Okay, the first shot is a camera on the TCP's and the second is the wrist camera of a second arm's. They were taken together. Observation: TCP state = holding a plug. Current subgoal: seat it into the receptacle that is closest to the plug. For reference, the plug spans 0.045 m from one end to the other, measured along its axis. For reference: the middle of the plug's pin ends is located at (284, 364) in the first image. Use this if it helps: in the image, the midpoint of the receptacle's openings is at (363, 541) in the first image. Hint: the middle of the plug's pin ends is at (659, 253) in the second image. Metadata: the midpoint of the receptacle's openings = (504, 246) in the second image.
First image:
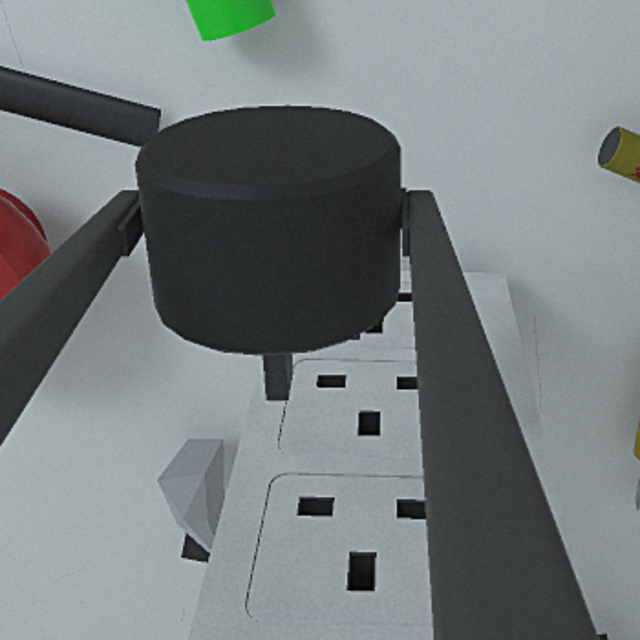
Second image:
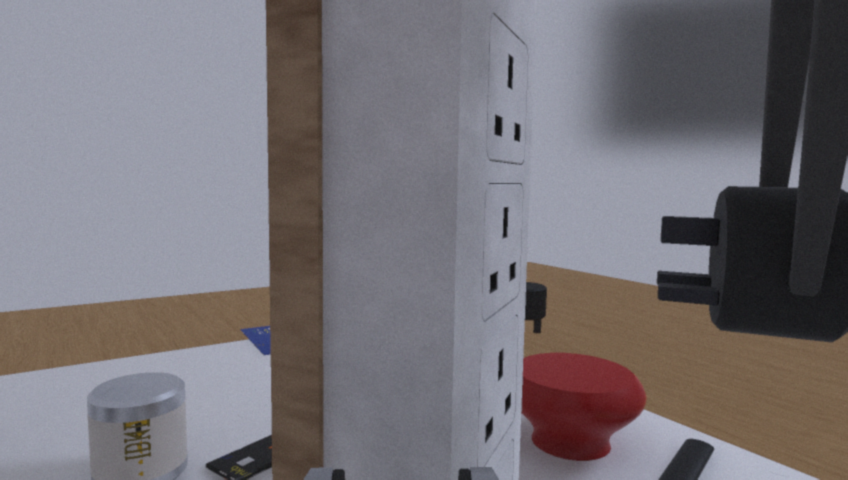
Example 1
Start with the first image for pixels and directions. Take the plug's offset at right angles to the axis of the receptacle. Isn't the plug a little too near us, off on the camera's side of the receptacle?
No

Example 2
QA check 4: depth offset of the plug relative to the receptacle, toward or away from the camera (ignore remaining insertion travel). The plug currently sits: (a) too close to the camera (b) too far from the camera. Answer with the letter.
b
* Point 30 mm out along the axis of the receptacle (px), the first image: (364, 429)
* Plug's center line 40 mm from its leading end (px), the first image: (271, 169)
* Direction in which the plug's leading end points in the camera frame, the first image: [0.00, 0.91, 0.41]
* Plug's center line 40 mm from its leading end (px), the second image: (815, 263)
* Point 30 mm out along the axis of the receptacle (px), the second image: (605, 253)
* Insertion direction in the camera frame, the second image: [-0.92, -0.06, 0.40]
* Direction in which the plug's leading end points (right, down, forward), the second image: [-0.93, -0.06, 0.37]
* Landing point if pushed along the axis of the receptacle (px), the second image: (516, 244)
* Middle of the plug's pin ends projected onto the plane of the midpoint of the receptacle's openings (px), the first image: (291, 536)
